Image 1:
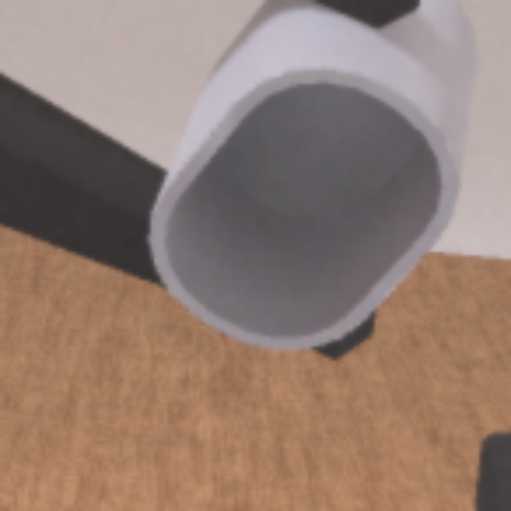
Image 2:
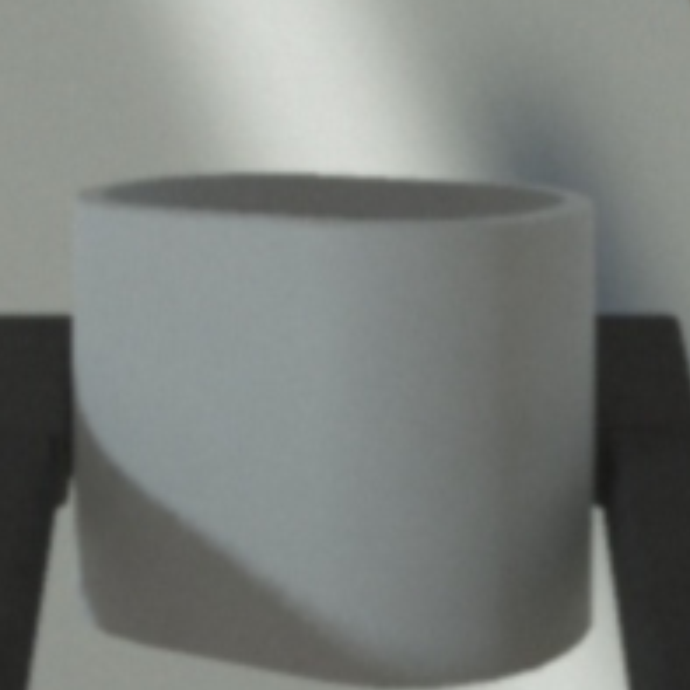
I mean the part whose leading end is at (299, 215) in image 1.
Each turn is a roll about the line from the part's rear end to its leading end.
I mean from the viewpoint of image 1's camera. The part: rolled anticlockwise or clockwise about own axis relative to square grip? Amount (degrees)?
Clockwise, 29 degrees
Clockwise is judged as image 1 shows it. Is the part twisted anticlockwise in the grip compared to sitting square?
No
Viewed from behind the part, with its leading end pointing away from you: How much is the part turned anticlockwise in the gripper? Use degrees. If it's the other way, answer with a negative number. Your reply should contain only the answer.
+29
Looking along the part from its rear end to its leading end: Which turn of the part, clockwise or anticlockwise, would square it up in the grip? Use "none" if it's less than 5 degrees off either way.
Clockwise
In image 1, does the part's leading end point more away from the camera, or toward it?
Toward
